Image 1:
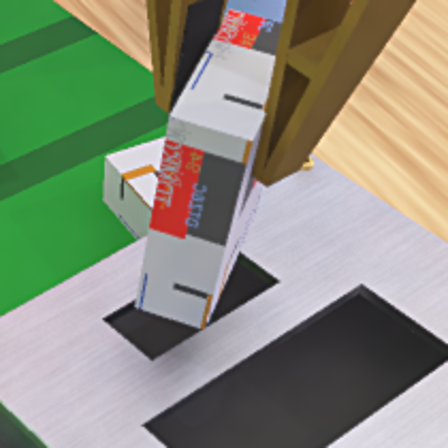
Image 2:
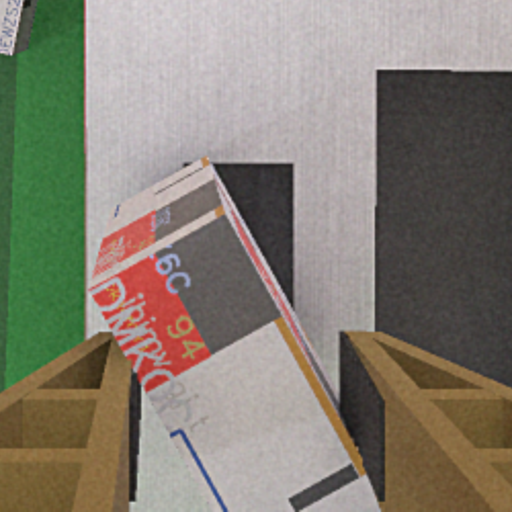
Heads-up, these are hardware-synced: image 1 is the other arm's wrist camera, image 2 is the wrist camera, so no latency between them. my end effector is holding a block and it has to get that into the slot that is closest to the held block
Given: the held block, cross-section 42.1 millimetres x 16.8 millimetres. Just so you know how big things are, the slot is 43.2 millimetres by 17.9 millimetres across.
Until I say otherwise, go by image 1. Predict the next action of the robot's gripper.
Tilt the block's back end 4° left, pivoting on its leading end. Roll it 29° clockwise, as seen from its back end. Shift the block 2.7 mm towards the camera. Then slide it straight in.

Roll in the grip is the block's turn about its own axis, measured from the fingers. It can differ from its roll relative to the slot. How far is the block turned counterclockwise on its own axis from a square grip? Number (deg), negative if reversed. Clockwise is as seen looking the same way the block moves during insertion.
+29

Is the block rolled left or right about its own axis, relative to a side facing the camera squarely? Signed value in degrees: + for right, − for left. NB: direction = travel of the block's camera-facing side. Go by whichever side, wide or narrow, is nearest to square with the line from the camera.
-8
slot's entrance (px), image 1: [192, 300]
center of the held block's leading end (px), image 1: [196, 261]
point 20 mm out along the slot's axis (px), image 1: [202, 235]
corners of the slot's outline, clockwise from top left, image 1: [101, 318], [229, 244], [280, 281], [151, 361]
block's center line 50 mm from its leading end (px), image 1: [240, 73]
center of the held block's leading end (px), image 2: [225, 302]
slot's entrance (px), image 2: [238, 295]
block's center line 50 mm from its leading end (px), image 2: [251, 420]
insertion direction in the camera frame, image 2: [0.05, -0.04, 1.00]
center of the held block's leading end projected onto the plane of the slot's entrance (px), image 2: [225, 284]
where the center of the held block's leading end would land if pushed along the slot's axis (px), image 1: [192, 292]

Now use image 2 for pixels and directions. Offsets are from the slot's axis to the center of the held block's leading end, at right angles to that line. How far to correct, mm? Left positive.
-2.0 mm

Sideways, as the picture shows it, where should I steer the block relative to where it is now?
Further right
